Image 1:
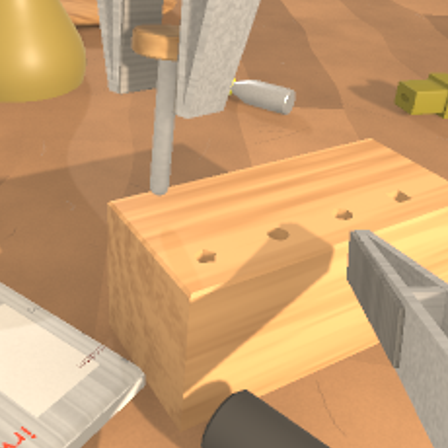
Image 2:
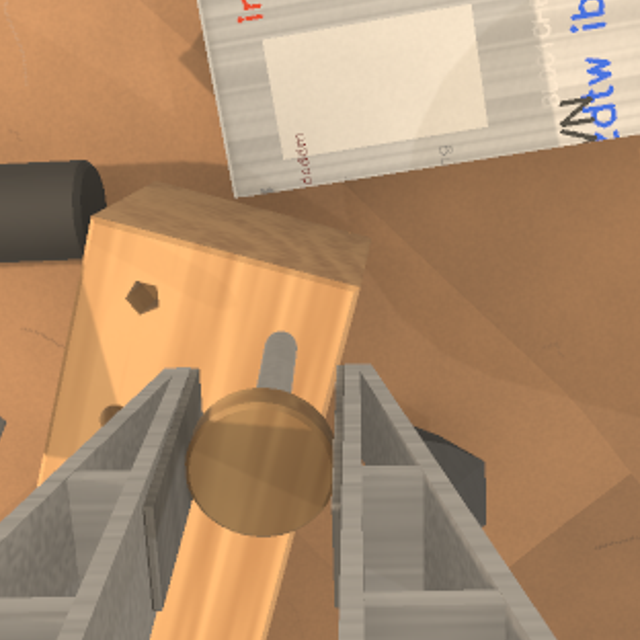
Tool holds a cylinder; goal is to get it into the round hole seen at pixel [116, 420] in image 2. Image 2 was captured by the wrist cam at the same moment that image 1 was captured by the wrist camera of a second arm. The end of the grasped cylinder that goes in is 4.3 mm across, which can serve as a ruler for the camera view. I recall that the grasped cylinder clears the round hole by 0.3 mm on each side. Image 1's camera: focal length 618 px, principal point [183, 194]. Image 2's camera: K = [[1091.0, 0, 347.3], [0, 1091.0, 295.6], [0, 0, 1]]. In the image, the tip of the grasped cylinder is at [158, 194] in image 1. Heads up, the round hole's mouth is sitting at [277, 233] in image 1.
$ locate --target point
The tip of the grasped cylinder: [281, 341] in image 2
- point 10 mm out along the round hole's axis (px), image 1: [284, 194]
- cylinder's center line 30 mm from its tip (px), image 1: [169, 61]
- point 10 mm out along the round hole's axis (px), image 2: [96, 446]
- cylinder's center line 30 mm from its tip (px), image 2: [265, 445]
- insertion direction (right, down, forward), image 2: [0.06, -0.23, 0.97]
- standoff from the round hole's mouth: 4 mm
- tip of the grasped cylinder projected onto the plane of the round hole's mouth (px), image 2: [285, 333]
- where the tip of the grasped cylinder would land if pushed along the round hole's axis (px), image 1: [158, 208]
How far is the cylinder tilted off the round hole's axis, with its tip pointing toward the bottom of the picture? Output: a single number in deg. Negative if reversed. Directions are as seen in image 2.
-6
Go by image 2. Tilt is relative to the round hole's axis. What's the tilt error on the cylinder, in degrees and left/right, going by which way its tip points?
3° left
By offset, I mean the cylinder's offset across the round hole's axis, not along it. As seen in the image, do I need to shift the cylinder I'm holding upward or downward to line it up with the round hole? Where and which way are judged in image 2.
downward
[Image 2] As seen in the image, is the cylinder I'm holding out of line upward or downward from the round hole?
upward
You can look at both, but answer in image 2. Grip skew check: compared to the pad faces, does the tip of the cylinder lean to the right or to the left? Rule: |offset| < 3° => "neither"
neither
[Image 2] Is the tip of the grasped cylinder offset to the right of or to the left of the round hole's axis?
right
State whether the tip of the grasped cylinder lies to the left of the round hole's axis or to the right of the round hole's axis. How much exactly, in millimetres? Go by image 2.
right, 24 mm
